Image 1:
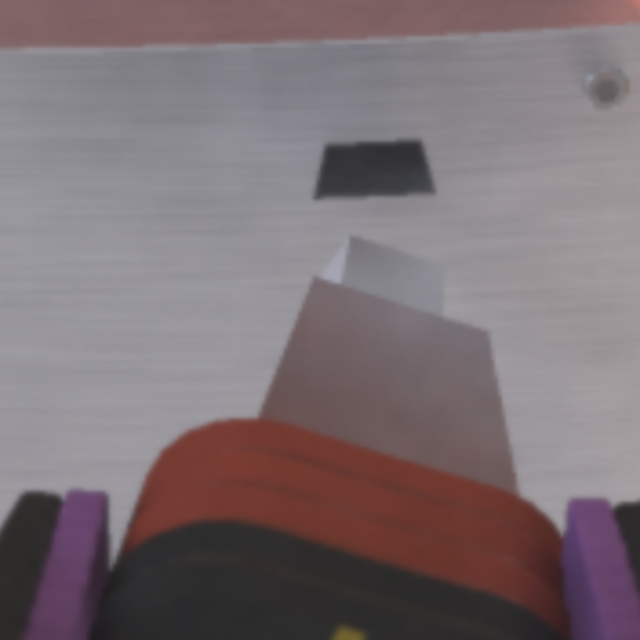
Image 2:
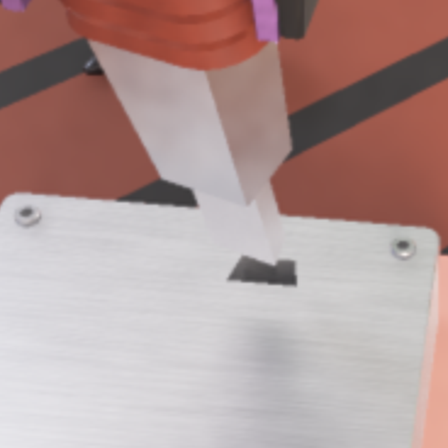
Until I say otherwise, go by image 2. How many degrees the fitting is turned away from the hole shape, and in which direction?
21° clockwise

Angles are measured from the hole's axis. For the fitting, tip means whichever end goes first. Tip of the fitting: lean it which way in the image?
Left

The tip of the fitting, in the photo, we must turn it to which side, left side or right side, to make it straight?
left

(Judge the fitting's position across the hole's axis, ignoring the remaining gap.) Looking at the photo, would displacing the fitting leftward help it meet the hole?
No

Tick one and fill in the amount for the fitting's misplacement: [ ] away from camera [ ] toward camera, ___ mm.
Toward camera, 5.1 mm

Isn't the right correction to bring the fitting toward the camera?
No

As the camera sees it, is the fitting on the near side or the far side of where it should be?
the near side
